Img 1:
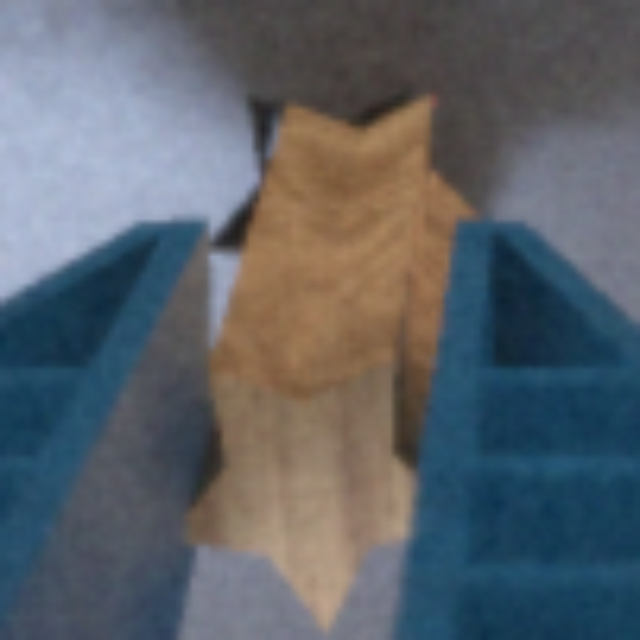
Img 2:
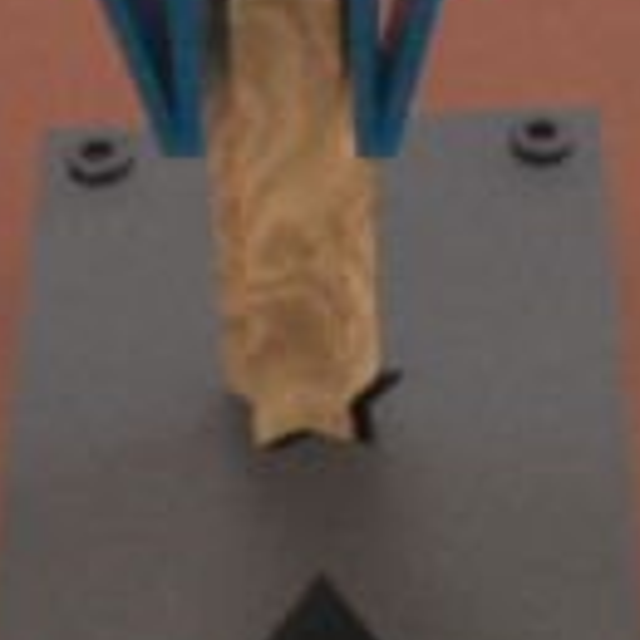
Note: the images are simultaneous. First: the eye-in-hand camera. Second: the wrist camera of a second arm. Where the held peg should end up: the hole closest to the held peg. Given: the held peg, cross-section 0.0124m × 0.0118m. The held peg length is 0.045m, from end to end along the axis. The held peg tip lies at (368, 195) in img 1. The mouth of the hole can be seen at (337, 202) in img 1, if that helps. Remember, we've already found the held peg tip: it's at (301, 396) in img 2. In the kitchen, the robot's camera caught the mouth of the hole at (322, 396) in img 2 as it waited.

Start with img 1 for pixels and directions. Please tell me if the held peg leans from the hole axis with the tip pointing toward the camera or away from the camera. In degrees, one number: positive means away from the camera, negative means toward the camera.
-0.3
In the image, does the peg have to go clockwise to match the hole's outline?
Yes.
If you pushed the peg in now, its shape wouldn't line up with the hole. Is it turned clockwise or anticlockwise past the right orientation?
It's turned anticlockwise past it.
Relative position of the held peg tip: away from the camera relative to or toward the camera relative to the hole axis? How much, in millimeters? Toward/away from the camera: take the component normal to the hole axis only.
0.6 mm toward
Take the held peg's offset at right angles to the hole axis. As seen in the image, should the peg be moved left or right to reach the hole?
Left
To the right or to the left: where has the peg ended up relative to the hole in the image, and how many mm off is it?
To the right, 1.7 mm
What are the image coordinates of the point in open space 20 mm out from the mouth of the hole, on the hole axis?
(332, 313)
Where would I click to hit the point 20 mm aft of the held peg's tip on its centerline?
(346, 307)
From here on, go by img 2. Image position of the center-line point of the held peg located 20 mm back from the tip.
(293, 214)
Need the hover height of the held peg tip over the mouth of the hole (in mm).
0.4
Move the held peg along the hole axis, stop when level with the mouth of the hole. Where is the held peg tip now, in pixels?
(302, 400)
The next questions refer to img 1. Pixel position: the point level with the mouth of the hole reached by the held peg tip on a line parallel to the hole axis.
(368, 193)
